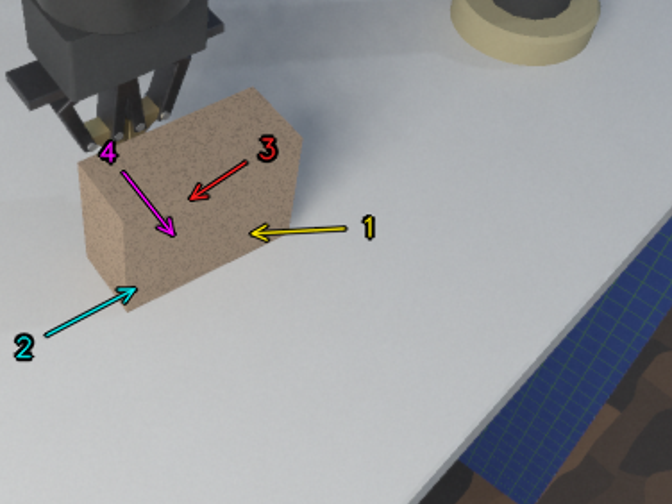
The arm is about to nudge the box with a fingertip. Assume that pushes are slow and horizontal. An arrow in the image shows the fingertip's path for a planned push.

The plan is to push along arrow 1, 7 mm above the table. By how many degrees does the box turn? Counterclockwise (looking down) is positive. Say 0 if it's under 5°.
8
